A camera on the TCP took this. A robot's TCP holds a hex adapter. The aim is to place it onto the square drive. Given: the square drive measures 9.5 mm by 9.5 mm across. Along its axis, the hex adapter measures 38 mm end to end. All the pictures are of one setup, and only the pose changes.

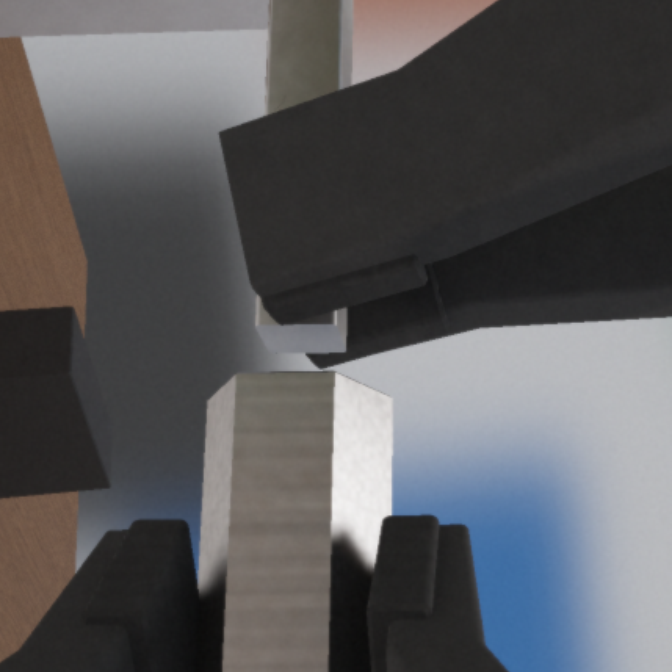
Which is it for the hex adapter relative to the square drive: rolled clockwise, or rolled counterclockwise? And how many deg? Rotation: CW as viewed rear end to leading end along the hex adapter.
0 degrees

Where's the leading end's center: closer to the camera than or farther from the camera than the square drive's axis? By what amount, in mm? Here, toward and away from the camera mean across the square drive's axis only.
0.0 mm

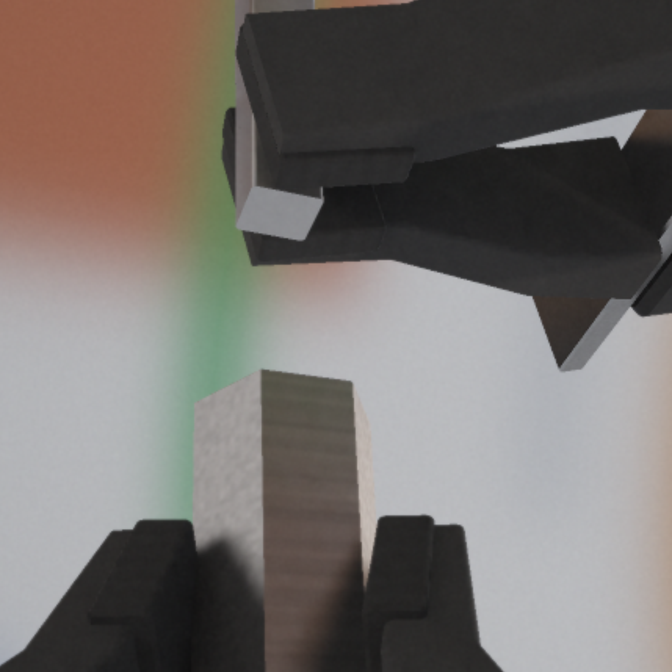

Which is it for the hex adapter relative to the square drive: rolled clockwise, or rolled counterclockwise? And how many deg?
0 degrees

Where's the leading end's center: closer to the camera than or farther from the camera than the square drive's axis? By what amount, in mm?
Closer, 0.1 mm

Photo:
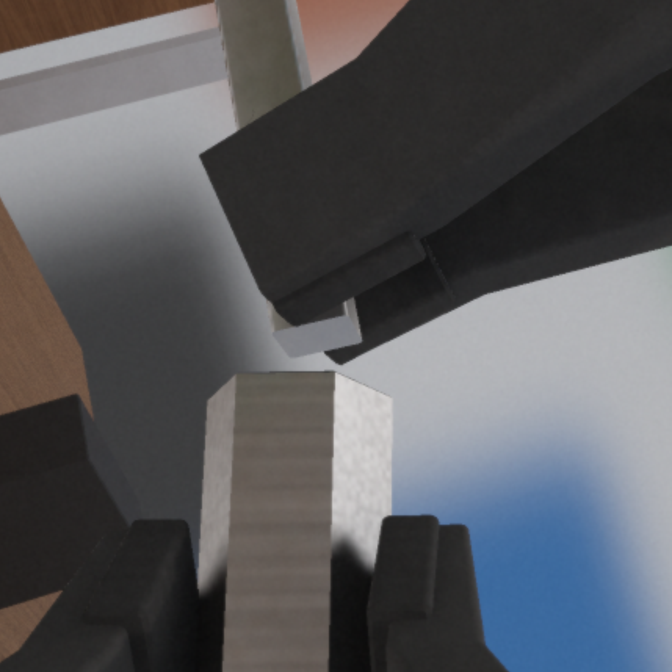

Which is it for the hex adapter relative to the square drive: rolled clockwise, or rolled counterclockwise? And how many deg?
Clockwise, 4 degrees

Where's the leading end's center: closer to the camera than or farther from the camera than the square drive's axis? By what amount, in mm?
Closer, 3.3 mm

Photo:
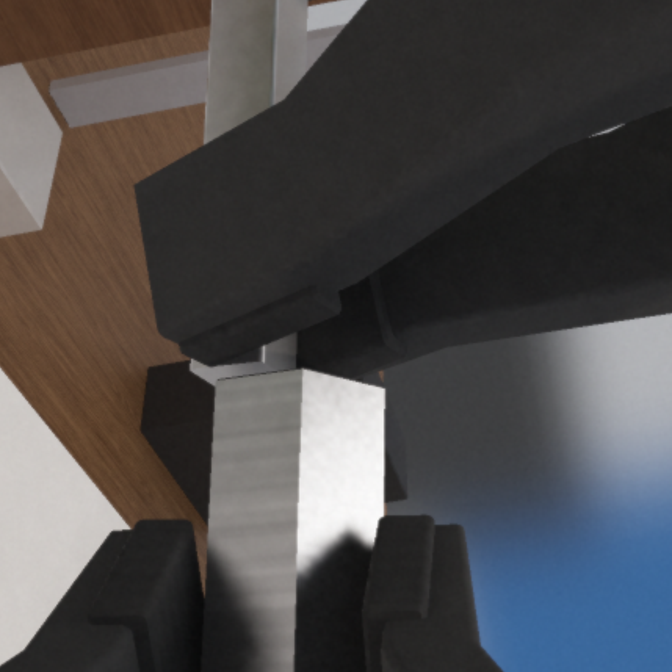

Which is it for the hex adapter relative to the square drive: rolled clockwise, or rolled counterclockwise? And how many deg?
Counterclockwise, 4 degrees

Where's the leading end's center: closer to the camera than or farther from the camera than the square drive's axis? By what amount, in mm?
Closer, 2.8 mm

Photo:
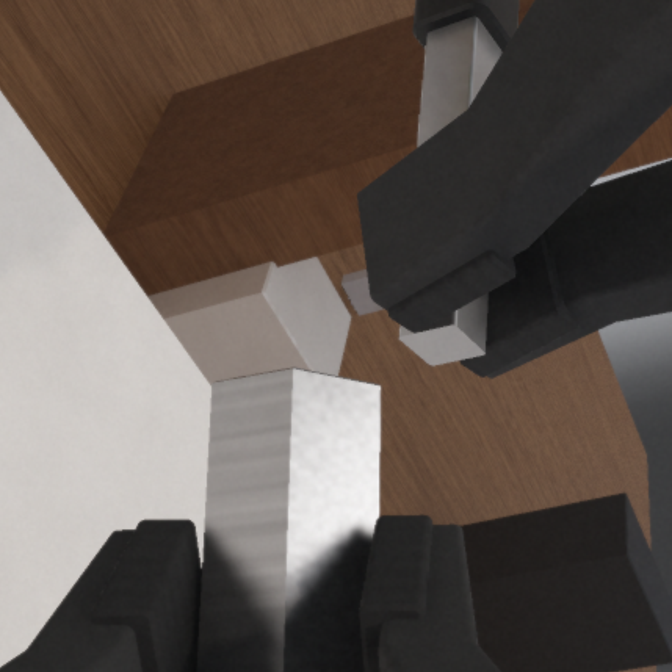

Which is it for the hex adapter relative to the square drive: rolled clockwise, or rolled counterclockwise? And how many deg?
Clockwise, 3 degrees

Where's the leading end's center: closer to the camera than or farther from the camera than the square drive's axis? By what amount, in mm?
Closer, 22.7 mm

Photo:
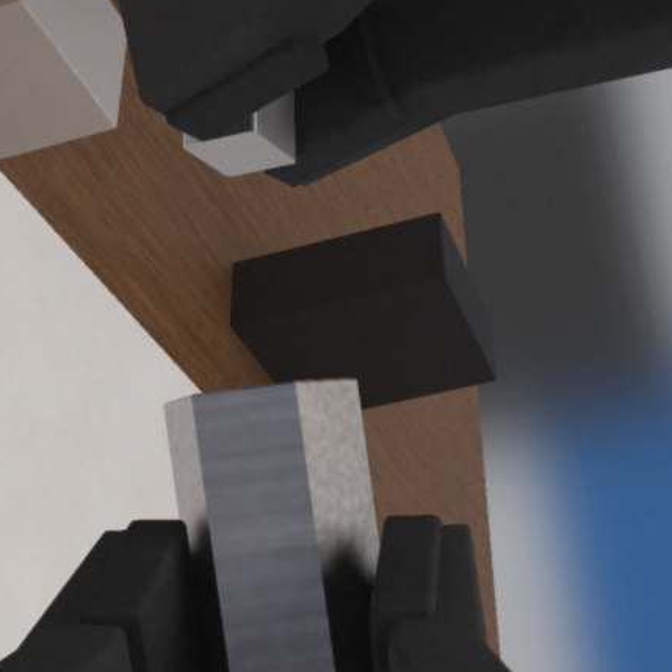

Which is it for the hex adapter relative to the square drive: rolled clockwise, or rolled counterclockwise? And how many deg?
Clockwise, 20 degrees

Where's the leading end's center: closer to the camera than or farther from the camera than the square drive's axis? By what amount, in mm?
Farther, 0.7 mm

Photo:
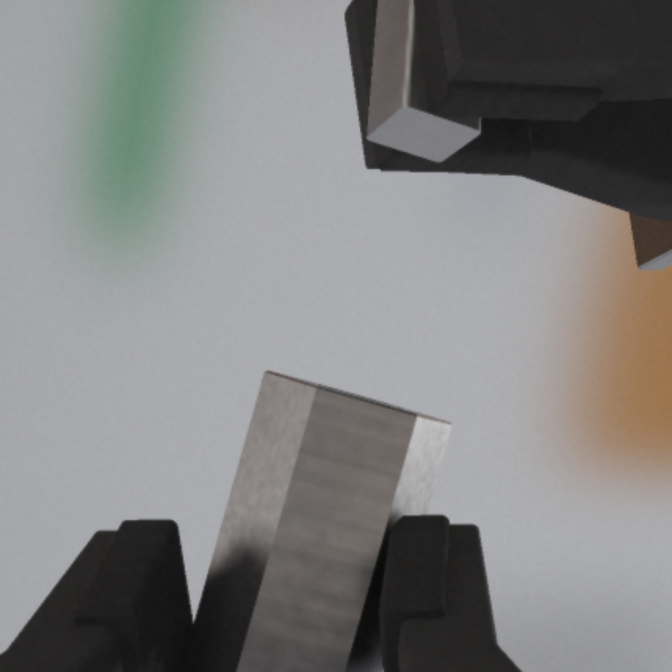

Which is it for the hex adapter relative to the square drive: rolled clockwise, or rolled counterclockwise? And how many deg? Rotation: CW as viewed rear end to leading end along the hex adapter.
Counterclockwise, 18 degrees

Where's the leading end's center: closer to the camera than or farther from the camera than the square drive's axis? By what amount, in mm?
Farther, 10.3 mm

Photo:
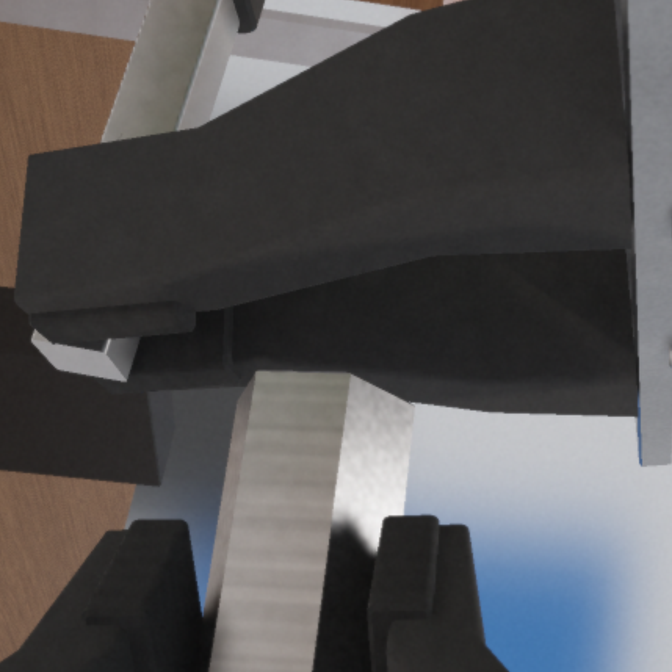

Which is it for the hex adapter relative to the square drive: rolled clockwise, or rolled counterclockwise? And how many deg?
Counterclockwise, 7 degrees

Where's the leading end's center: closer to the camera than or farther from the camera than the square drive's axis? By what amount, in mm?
Closer, 15.5 mm
